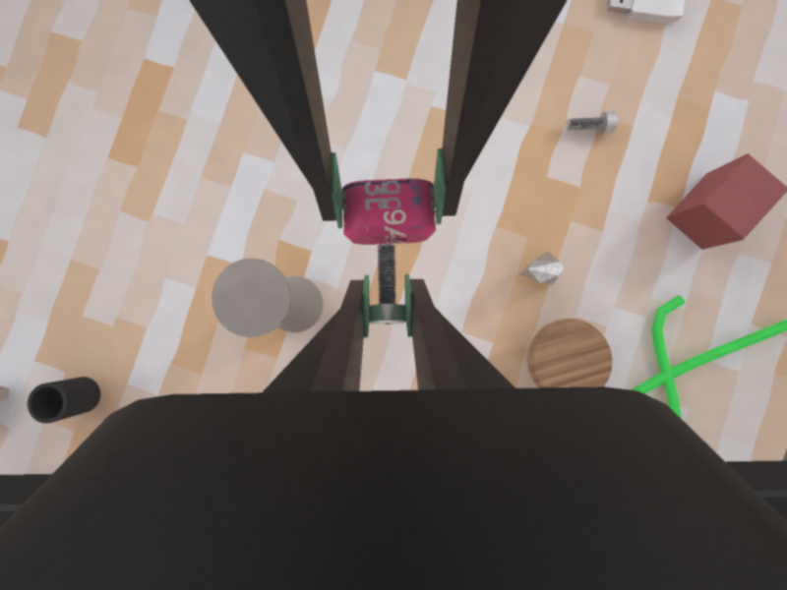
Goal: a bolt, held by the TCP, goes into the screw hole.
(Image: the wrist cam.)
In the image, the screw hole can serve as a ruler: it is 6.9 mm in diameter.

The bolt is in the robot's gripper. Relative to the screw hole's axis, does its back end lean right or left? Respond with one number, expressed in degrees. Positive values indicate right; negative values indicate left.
-1
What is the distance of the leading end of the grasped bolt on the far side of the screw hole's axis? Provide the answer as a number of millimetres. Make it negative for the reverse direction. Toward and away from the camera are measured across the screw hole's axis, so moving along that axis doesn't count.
1.3
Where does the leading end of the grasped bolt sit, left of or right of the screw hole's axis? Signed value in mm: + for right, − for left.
-3.5
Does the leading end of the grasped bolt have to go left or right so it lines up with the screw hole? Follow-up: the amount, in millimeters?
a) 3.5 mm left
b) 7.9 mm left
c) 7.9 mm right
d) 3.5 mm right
d
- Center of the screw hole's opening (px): [397, 240]
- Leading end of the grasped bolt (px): [386, 245]
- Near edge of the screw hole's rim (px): [397, 237]
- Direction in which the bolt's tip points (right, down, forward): [-0.02, -0.99, 0.12]
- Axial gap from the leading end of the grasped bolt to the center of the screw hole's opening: 1.3 mm
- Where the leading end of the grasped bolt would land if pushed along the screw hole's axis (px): [386, 241]
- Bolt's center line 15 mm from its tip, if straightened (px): [388, 293]
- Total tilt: 1°
